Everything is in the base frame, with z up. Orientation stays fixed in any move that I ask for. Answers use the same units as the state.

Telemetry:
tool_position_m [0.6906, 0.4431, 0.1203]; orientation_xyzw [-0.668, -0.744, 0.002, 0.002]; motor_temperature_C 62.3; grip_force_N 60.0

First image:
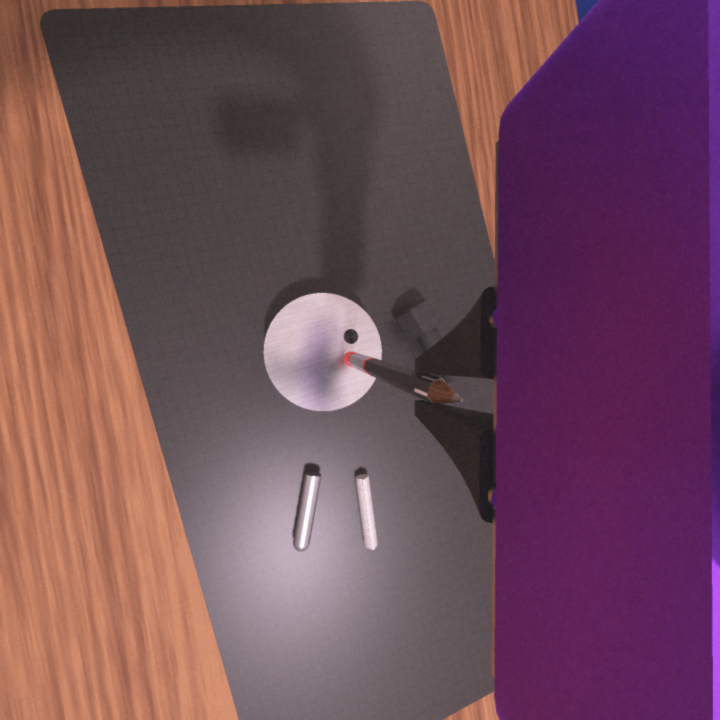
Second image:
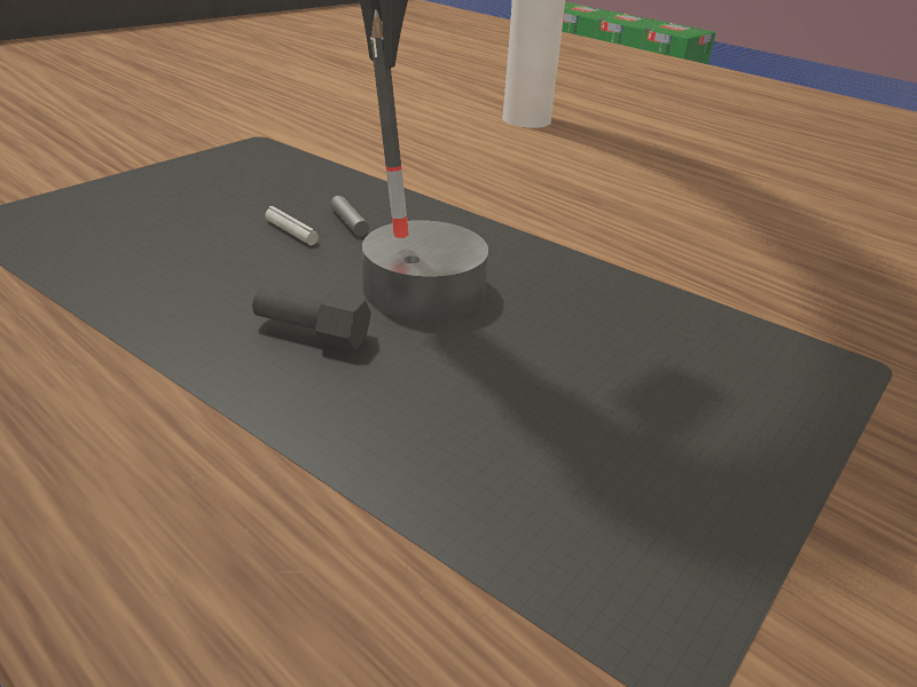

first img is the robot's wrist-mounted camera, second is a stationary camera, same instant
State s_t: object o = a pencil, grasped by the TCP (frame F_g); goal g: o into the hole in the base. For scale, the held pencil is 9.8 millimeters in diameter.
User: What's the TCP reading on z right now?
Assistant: 0.1203 m
